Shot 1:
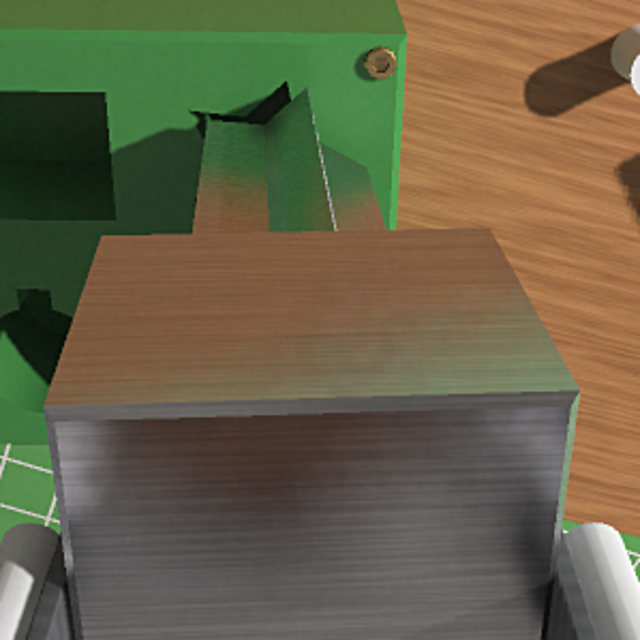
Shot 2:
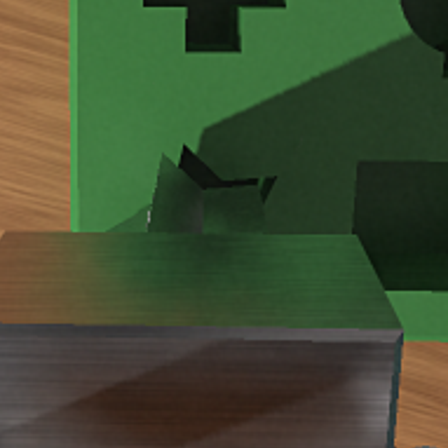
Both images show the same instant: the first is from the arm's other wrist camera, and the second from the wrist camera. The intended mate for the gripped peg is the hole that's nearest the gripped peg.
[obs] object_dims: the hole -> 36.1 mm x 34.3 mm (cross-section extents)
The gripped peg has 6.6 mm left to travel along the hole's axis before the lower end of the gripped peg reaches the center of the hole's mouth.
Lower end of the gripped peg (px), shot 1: x=280, y=169
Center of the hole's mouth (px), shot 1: x=260, y=160
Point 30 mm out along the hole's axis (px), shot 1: x=253, y=214
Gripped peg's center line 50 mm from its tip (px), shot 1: x=287, y=263
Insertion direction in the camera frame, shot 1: [0.00, -0.47, 0.88]
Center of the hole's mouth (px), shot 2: x=207, y=224
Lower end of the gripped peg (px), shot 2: x=188, y=233
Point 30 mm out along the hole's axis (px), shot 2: x=215, y=255
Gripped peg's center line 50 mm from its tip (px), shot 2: x=183, y=301
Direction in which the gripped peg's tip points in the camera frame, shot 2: [0.05, -0.36, 0.93]
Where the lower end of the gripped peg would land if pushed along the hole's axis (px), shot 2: x=187, y=226
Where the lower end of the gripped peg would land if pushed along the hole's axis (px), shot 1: x=281, y=158

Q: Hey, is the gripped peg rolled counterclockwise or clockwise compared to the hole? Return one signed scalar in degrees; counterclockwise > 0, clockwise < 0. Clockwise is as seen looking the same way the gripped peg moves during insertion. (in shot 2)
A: 1

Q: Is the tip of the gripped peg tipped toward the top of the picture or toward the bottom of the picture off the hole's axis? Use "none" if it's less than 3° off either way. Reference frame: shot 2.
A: none

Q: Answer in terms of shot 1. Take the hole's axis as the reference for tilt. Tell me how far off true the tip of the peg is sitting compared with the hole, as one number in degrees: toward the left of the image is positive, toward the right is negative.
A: 3°

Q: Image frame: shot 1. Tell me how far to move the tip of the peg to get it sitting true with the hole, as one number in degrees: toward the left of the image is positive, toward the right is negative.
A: -3°
